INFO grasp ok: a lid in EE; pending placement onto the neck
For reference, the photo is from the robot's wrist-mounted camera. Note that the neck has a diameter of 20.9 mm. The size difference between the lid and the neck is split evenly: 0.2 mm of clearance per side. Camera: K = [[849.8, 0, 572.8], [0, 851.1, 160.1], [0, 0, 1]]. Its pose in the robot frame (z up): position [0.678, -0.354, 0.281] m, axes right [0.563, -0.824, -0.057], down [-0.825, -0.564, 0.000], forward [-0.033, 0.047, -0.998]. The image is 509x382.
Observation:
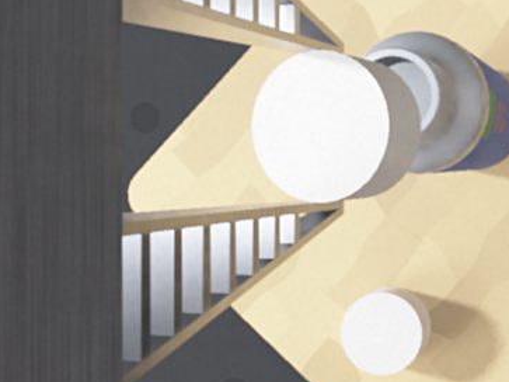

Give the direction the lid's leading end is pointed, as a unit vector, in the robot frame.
[0.11, -0.16, -0.98]

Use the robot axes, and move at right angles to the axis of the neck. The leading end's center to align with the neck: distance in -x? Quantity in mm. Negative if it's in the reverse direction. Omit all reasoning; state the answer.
-6.7

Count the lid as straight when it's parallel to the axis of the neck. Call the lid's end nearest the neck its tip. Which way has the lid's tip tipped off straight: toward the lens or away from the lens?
Toward the lens, by 11°.

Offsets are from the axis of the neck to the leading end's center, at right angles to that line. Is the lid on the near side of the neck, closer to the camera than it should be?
Yes

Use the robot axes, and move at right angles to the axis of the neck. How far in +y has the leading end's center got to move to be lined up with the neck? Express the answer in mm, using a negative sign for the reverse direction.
4.6

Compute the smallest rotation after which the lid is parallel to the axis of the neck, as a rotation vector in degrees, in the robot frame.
[9, 6, 0]
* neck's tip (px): [392, 95]
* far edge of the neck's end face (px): [347, 86]
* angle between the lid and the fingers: 0 degrees
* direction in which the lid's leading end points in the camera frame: [0.25, 0.00, 0.97]
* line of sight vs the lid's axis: 29 degrees
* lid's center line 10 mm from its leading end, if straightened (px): [340, 126]
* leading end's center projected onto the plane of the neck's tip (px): [392, 133]
